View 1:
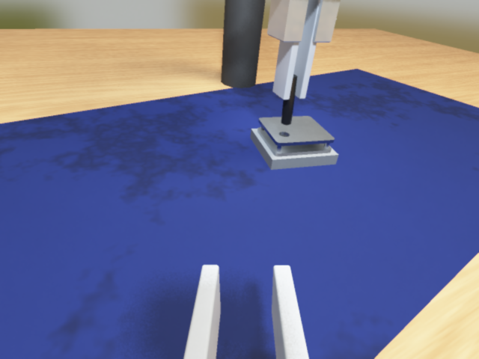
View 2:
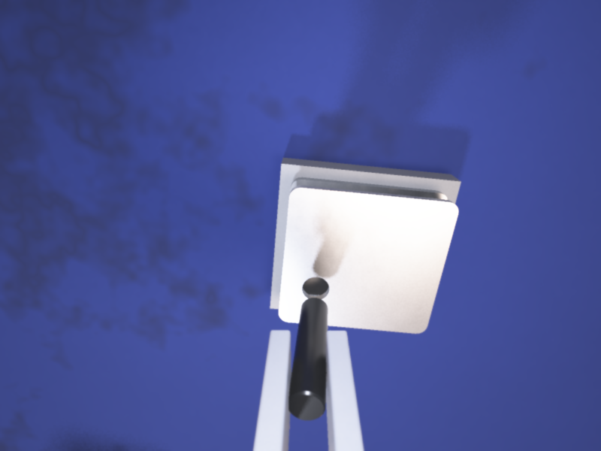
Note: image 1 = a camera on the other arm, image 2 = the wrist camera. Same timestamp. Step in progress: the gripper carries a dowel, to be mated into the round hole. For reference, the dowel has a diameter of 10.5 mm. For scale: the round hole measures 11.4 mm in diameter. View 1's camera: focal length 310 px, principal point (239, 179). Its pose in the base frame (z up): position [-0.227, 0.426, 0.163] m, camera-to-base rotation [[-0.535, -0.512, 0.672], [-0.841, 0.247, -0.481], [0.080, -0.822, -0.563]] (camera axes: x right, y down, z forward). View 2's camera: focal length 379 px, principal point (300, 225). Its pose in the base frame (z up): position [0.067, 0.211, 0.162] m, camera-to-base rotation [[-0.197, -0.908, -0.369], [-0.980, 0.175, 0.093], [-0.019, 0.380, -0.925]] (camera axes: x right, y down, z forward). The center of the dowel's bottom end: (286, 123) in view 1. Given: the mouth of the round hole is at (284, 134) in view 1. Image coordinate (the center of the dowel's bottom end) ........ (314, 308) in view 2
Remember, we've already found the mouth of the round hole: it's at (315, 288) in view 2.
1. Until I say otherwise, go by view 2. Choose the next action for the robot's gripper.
Tilt the dowel's tail end 3.6° right, pivoting on its tip. Shift the dowel 0.7 mm right and 0.8 mm to the near side. Then push it straight in.
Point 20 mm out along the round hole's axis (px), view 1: (287, 115)
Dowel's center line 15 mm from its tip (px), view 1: (287, 108)
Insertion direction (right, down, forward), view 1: [-0.08, 0.82, 0.56]
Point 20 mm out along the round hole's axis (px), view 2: (316, 318)
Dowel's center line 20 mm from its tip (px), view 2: (311, 342)
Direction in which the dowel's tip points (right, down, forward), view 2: [0.08, -0.37, 0.92]
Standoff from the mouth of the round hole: 12.7 mm
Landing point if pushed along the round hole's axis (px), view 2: (314, 290)
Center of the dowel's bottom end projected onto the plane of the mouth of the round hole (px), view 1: (284, 134)

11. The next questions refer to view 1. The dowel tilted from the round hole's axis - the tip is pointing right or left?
Right
